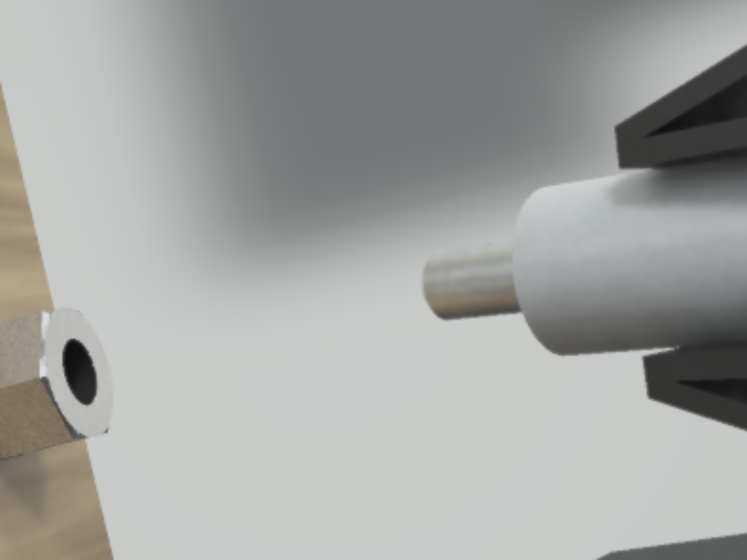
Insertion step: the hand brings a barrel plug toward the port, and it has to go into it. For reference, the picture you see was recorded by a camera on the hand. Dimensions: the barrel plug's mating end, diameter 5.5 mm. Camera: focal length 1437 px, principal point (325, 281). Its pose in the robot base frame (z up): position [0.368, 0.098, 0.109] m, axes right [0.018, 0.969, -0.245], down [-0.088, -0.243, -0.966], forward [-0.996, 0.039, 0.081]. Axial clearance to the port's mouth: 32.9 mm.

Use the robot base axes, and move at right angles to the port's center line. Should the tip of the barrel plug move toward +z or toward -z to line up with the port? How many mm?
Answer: +z, 1.1 mm
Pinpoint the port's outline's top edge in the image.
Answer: (70, 338)
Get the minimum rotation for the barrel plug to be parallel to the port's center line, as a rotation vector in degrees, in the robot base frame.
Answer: [8, -3, 23]
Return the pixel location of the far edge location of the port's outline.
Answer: (94, 368)
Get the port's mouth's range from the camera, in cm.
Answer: 12.6 cm
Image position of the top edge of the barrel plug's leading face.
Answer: (431, 261)
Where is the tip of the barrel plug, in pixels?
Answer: (435, 286)
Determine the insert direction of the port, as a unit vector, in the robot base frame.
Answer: [-0.32, -0.95, 0.00]
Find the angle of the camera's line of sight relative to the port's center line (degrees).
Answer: 63°
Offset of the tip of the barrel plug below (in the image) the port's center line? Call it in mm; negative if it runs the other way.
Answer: 0.9
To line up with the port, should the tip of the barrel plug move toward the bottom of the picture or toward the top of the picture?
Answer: up
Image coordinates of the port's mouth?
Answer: (79, 372)
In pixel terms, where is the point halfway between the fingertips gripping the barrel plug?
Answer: (675, 257)
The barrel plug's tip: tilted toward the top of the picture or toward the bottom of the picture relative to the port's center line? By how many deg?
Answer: up, 7°
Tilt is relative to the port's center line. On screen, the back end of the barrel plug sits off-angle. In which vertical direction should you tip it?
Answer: Up
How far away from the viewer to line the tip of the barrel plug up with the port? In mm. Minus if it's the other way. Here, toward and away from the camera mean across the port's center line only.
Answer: 3.2
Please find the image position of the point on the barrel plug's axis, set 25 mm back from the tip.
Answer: (742, 249)
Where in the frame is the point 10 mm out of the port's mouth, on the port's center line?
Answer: (183, 343)
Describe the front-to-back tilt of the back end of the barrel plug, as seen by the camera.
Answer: Leaning toward the camera
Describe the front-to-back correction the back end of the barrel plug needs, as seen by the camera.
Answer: Leaning away from the camera
